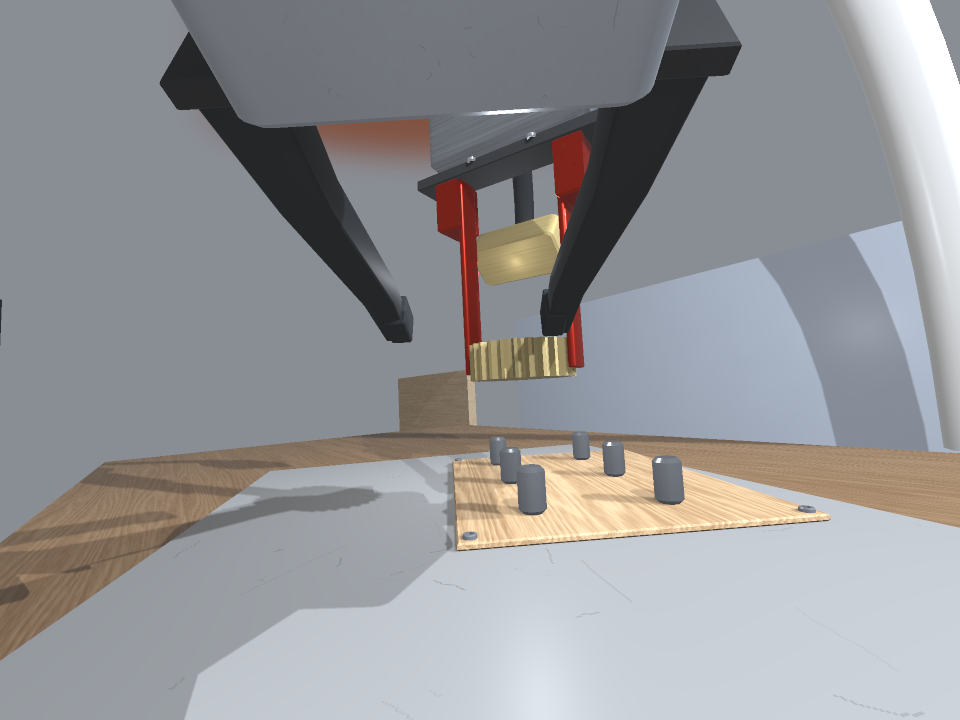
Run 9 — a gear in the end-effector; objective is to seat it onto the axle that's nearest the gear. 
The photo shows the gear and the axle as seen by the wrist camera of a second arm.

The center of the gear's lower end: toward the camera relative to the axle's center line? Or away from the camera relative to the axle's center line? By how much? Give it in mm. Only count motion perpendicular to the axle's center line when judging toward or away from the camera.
Unclear from this view: probably between 9.0 mm toward and 2.0 mm away. A closer look or another angle would help.
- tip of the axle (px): (530, 465)
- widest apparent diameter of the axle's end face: 20 px
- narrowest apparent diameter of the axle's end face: 4 px
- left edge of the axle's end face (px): (520, 466)
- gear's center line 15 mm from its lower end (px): (521, 348)
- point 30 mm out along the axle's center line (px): (526, 403)
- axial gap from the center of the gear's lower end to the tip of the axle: 42.3 mm
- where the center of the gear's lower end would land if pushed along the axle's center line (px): (528, 465)
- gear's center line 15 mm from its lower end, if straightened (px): (521, 348)
